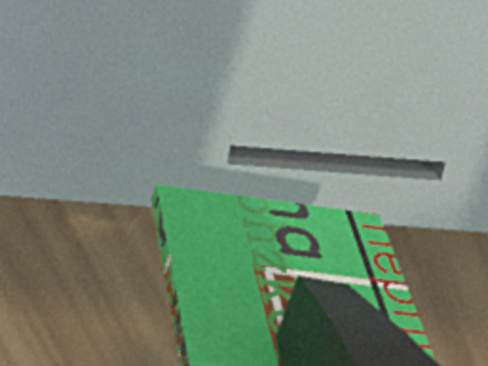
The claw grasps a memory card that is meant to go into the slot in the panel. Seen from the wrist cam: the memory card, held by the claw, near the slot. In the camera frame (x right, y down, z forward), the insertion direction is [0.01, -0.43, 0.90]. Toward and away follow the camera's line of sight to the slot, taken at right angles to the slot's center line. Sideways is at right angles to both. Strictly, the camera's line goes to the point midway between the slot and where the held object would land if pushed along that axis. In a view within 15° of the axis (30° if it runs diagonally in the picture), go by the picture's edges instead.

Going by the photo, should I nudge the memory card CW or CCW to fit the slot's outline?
Nudge it 7° CCW.

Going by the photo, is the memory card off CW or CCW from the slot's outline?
It's off 7° CW.

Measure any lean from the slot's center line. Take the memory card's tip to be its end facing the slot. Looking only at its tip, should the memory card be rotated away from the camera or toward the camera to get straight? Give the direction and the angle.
Away from the camera, 13°

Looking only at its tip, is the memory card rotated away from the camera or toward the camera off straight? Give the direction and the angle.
Toward the camera, 13°

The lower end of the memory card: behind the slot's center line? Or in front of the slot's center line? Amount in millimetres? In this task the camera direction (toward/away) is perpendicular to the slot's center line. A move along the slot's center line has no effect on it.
5.5 mm in front

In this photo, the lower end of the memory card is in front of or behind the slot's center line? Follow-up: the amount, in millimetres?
5.5 mm in front
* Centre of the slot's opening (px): (336, 163)
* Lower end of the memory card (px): (265, 205)
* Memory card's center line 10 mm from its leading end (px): (285, 277)
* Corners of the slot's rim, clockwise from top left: (230, 145), (446, 161), (440, 180), (226, 164)
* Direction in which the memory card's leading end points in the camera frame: [-0.02, -0.63, 0.78]
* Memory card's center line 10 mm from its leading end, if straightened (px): (285, 257)
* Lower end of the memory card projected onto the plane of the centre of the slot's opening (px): (246, 154)
